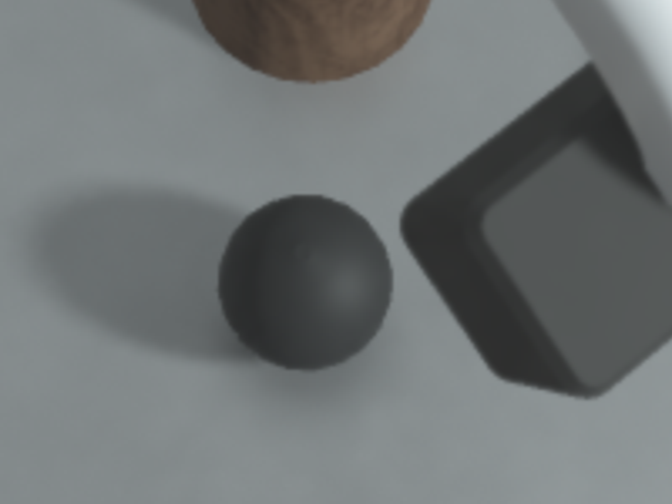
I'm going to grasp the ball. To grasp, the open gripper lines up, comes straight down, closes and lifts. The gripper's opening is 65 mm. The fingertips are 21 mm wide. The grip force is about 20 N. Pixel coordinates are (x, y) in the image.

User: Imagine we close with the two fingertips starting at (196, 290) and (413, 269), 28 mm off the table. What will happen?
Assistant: It's held firmly, and lifts cleanly.
